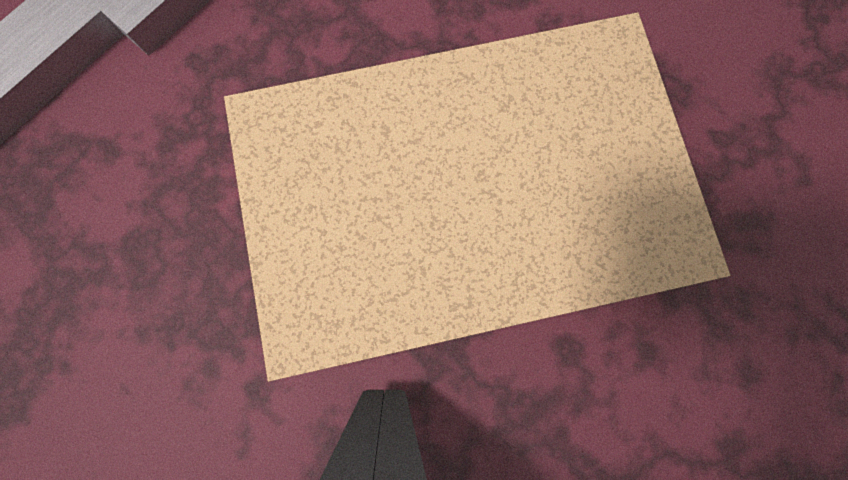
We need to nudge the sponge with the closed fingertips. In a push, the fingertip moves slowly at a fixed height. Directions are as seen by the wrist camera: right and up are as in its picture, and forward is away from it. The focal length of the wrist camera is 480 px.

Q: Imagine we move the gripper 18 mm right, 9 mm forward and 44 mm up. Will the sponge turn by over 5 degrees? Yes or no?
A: Yes

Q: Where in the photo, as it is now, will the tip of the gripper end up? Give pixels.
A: [453, 220]
